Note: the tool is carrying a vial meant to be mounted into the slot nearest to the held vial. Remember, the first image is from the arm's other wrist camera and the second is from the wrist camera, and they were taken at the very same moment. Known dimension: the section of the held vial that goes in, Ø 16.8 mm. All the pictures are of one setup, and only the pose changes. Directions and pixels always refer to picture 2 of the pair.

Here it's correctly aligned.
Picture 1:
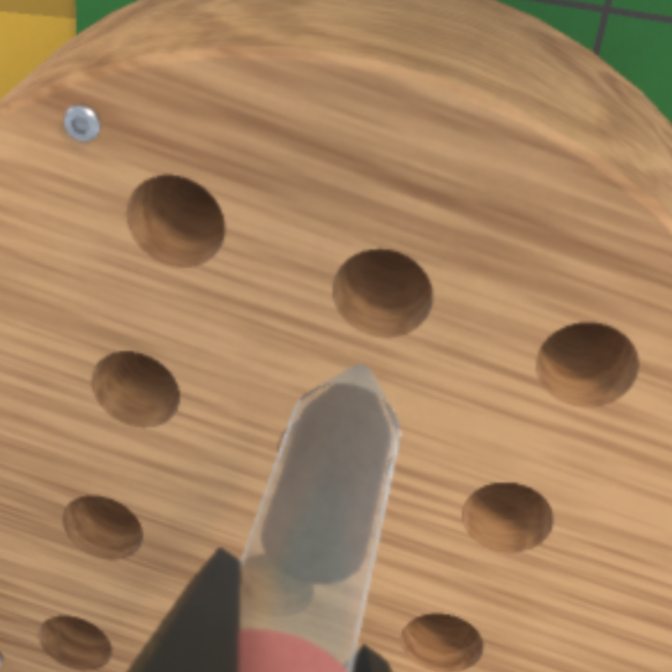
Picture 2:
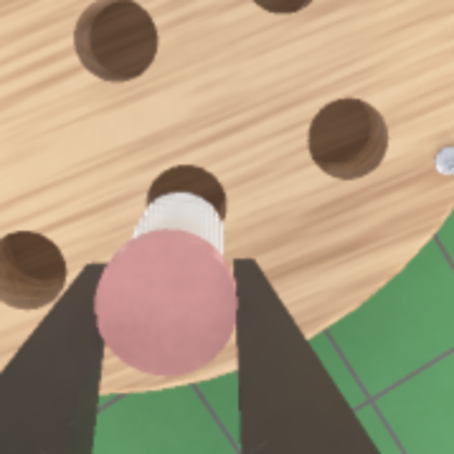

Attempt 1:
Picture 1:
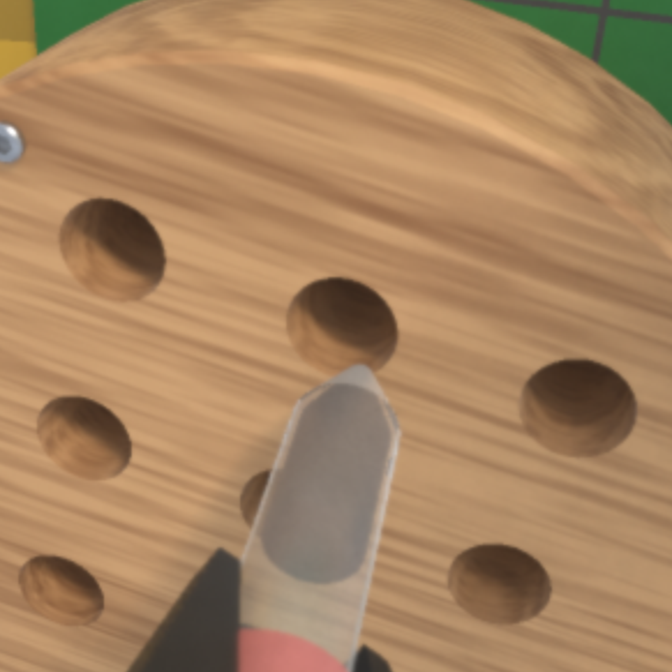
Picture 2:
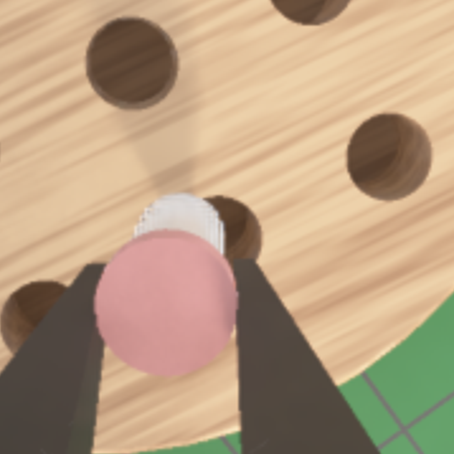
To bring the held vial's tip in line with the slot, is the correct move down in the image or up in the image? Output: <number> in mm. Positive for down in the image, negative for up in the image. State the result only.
4

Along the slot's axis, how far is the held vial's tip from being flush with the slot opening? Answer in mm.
1 mm

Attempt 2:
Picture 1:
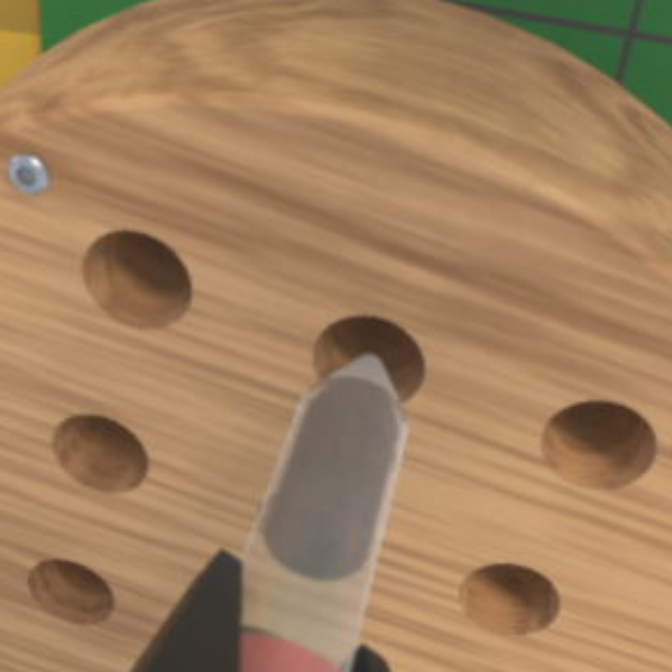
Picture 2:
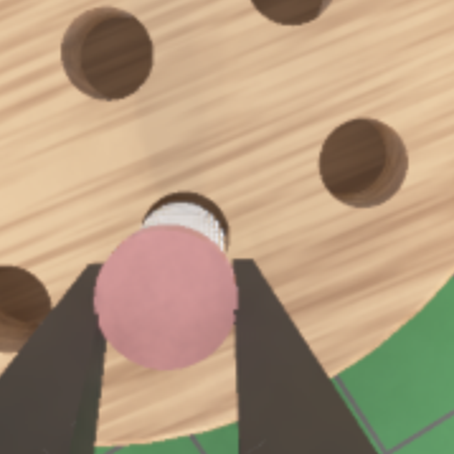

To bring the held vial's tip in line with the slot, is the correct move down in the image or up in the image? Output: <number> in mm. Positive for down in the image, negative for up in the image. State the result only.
0

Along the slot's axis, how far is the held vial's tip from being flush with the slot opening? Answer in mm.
0 mm
